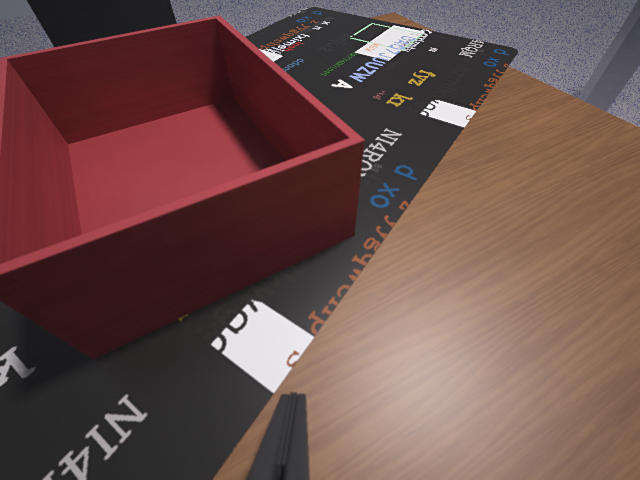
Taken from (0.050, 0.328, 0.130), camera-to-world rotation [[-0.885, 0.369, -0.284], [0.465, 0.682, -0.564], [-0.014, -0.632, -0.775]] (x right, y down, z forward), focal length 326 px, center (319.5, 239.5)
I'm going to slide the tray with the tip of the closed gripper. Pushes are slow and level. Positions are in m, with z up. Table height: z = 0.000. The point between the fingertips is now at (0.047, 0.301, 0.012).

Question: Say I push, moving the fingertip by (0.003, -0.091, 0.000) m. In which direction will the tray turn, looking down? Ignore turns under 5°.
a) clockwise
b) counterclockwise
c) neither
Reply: c
